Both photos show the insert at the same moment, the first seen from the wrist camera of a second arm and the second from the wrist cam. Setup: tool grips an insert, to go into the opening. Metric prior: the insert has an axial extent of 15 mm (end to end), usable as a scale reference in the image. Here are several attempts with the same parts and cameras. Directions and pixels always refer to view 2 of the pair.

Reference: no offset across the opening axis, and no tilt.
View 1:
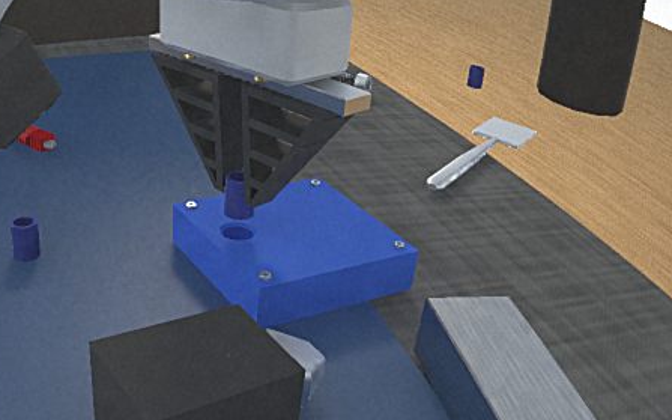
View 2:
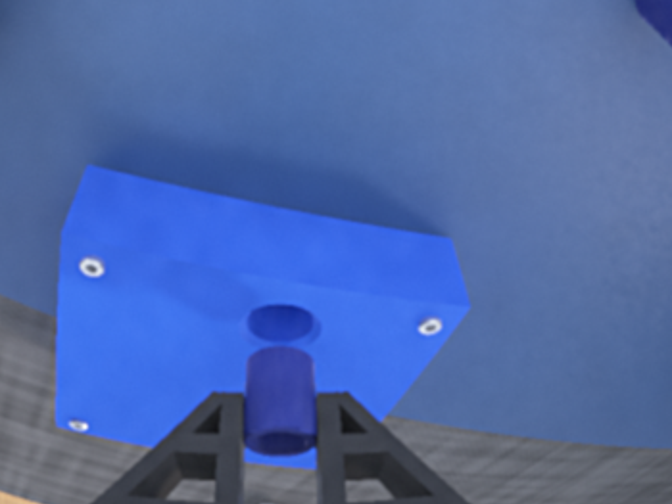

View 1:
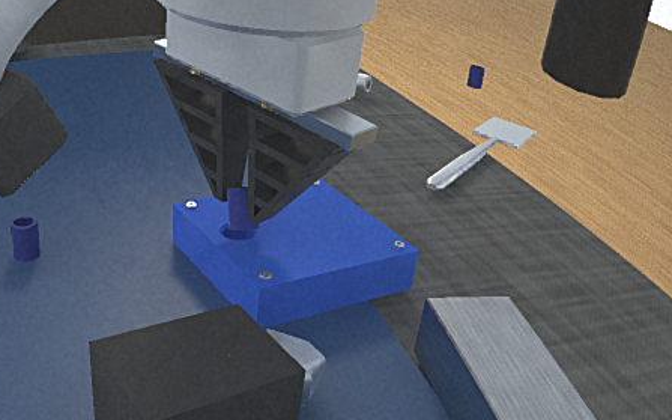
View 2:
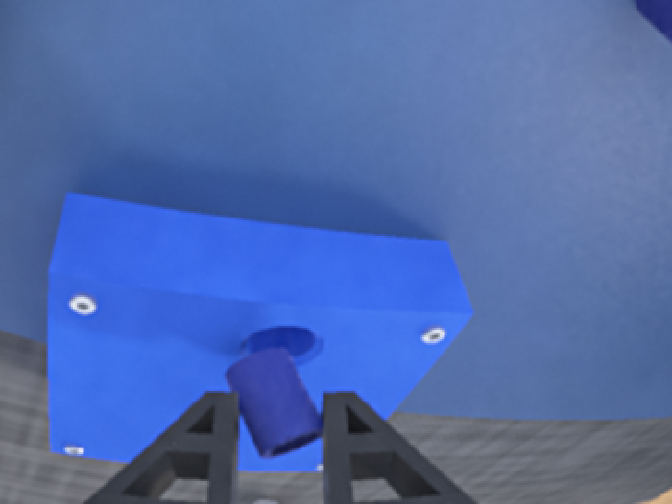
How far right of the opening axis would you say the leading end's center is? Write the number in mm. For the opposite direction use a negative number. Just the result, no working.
-4.4
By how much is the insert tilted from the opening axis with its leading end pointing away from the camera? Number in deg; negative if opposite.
-10
